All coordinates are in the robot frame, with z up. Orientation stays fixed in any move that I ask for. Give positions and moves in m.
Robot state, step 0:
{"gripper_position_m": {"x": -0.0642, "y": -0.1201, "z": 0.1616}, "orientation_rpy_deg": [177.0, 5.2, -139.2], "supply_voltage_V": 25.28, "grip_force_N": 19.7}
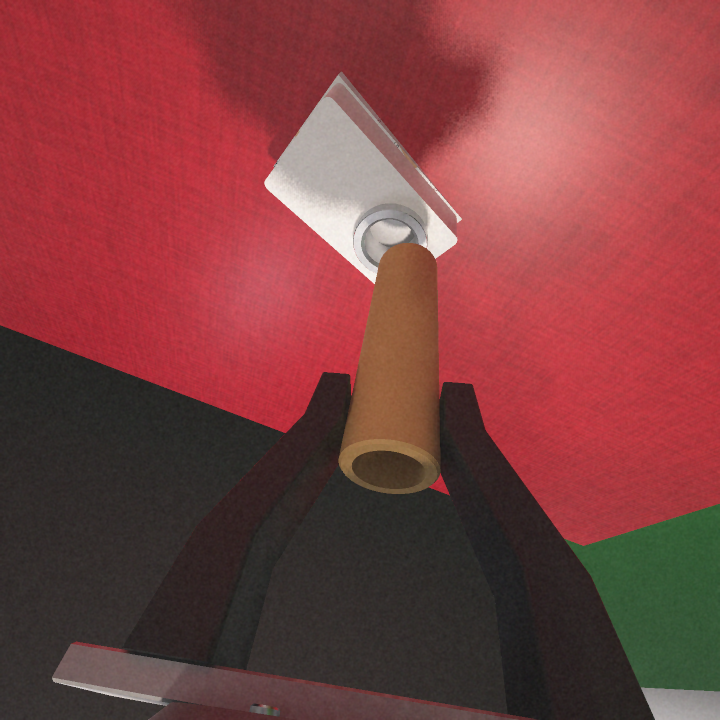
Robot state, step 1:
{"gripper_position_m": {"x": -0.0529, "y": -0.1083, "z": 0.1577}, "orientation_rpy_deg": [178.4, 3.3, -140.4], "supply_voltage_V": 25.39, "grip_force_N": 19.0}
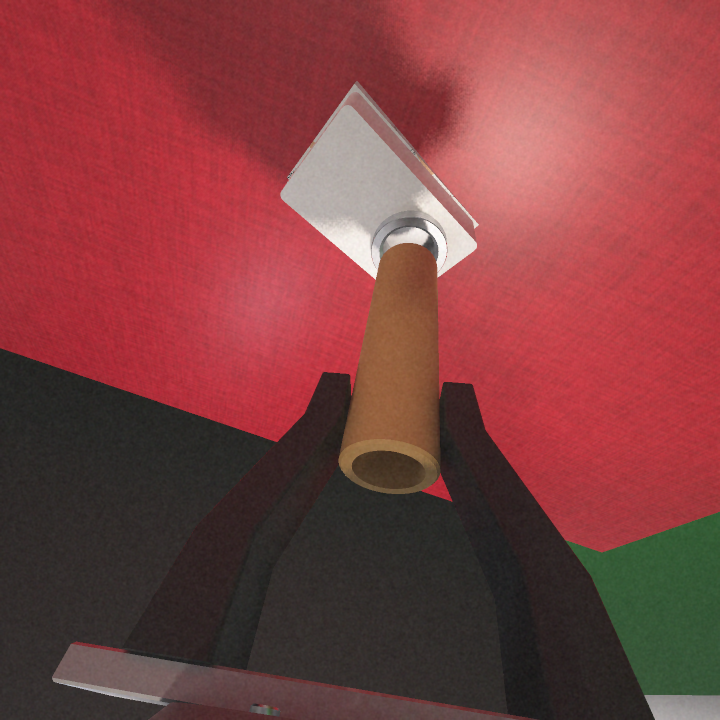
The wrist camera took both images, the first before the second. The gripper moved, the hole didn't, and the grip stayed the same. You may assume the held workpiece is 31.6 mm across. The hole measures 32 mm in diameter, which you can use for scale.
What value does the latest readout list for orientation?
[178.4, 3.3, -140.4]
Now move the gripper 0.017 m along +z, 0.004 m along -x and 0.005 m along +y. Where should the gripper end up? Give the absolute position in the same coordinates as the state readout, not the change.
{"x": -0.0569, "y": -0.1033, "z": 0.1747}
